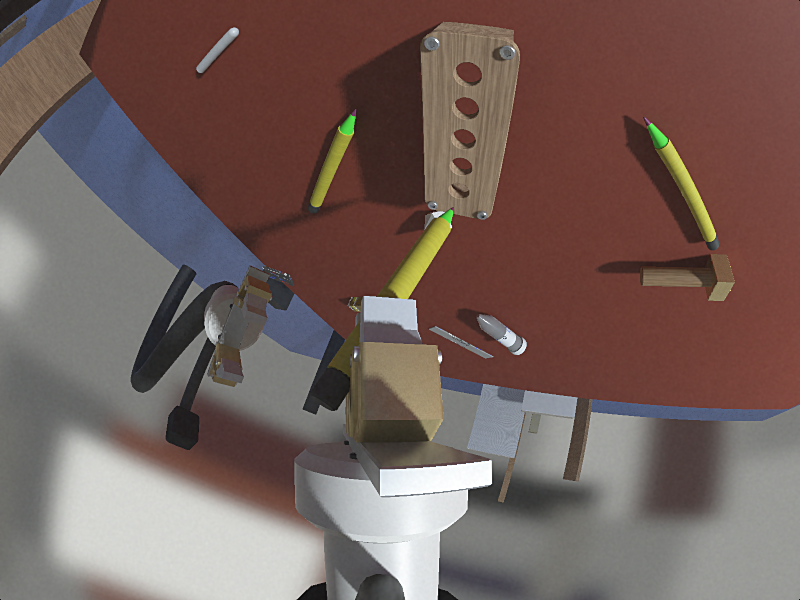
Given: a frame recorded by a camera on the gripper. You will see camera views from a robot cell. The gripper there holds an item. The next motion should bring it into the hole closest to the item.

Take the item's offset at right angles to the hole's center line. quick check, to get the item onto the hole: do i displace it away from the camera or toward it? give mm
toward the camera, 3 mm
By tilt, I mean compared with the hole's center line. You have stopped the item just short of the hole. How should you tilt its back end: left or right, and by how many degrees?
Right, 11°
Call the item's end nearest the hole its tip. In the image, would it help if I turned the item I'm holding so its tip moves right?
No
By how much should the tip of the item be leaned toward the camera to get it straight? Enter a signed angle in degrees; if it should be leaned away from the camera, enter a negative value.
9°
